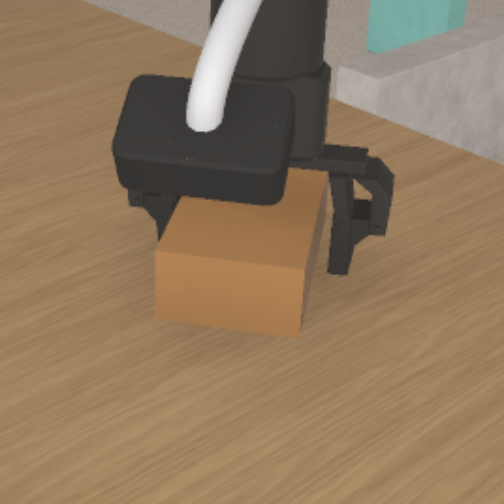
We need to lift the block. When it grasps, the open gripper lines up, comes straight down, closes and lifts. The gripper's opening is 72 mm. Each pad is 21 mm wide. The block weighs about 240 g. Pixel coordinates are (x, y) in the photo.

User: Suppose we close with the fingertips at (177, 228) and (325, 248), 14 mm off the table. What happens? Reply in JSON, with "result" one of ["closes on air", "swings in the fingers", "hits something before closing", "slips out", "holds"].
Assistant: {"result": "holds"}
